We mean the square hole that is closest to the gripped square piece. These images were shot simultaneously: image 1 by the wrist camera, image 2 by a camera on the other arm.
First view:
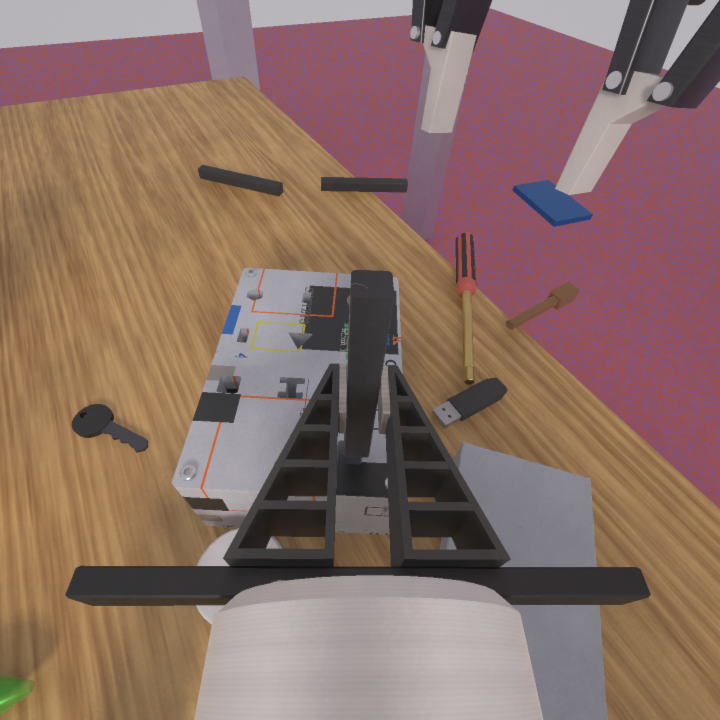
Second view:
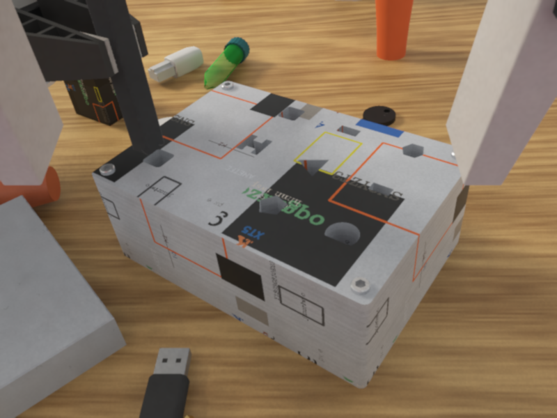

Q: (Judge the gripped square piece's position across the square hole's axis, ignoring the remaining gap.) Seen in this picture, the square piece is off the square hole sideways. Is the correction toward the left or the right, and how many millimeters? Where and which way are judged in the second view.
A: Toward the right, 2.4 mm
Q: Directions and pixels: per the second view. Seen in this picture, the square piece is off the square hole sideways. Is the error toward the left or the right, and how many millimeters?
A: Toward the left, 2.4 mm
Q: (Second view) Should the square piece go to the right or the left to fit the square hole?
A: It should go to the right.
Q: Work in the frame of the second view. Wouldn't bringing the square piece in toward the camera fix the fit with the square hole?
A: No
